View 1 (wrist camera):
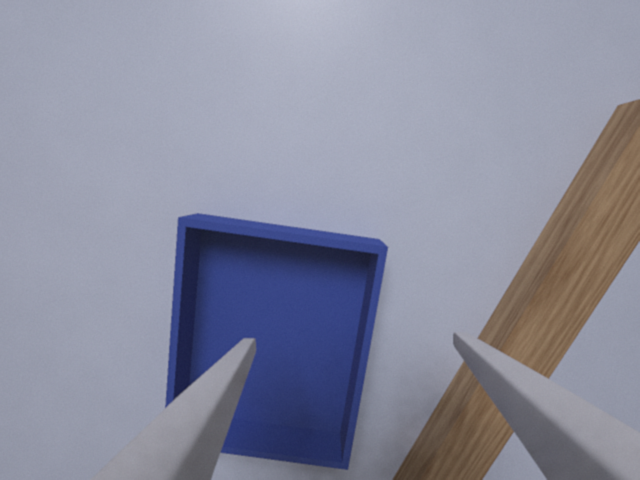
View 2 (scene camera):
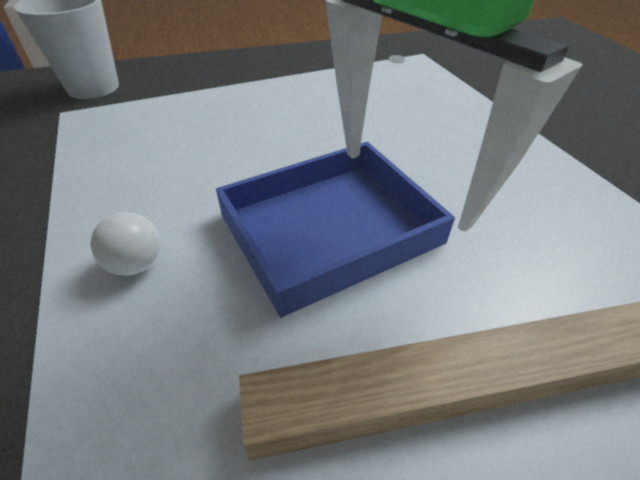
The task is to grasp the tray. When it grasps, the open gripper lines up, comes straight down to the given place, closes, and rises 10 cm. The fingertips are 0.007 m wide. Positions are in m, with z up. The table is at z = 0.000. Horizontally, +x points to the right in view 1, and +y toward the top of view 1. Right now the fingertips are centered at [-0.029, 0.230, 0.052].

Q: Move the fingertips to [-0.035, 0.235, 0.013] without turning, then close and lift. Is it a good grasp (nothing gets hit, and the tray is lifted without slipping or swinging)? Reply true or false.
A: true

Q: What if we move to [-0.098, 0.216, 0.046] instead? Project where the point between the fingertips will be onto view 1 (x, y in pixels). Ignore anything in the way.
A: [195, 363]

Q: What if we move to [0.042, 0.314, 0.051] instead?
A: [551, 128]
